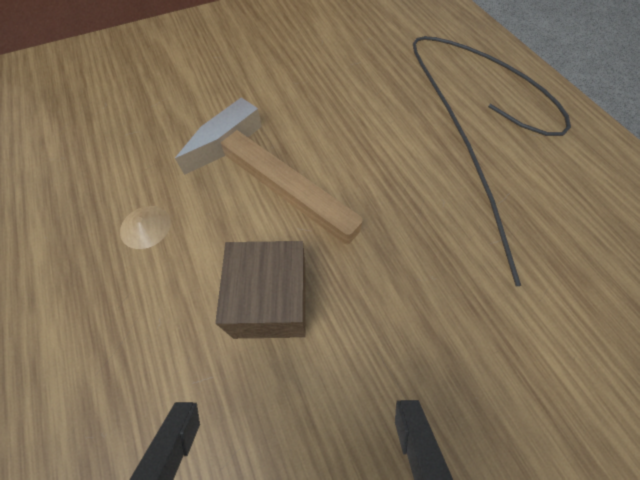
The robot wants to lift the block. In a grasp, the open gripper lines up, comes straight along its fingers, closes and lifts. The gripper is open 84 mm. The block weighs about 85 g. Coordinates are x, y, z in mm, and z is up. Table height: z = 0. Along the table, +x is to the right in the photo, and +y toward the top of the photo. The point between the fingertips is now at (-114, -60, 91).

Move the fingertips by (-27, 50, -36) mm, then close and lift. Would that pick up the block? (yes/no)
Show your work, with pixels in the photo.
Open fingertips: (186, 318) and (328, 317)
Their height above the table: 55 mm
Way in: clear.
Between the pads: nothing. They close 5 mm short of it.
Answer: no

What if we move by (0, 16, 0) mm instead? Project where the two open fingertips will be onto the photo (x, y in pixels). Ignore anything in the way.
(204, 373) and (391, 371)
